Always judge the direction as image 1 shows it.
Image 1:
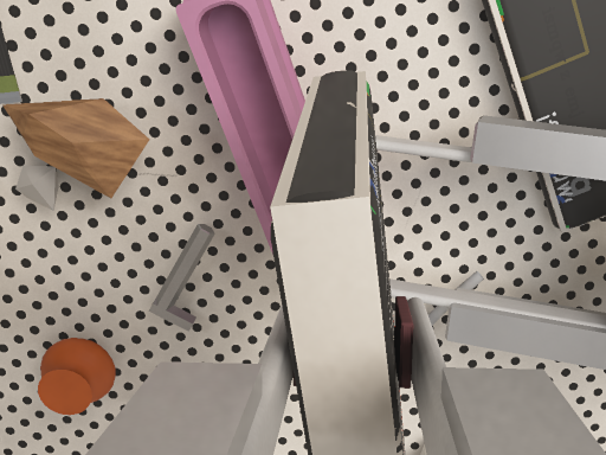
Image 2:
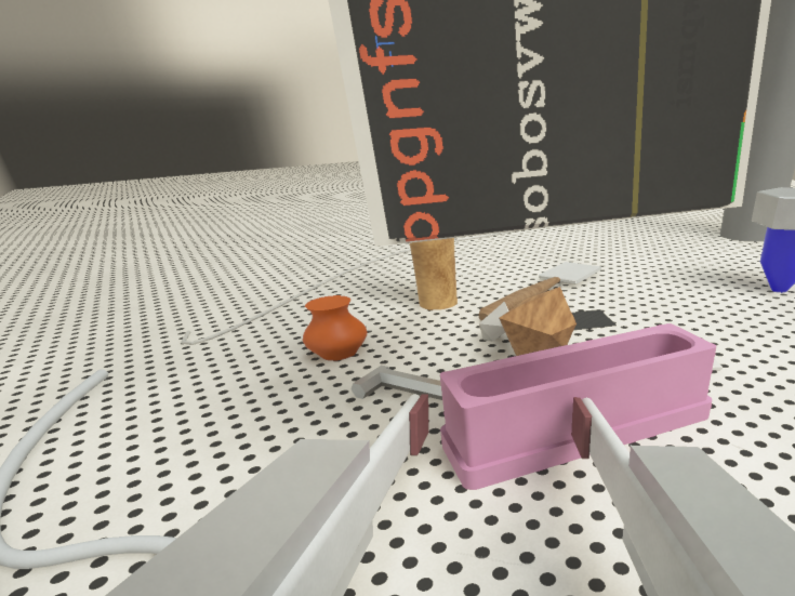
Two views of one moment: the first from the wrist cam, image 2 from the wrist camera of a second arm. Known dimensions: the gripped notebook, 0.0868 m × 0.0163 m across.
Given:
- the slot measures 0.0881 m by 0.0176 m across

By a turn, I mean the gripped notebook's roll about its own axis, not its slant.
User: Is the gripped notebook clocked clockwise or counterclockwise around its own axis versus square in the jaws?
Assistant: Counterclockwise

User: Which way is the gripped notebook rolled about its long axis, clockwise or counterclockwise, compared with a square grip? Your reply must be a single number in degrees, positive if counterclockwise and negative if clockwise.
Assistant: 7
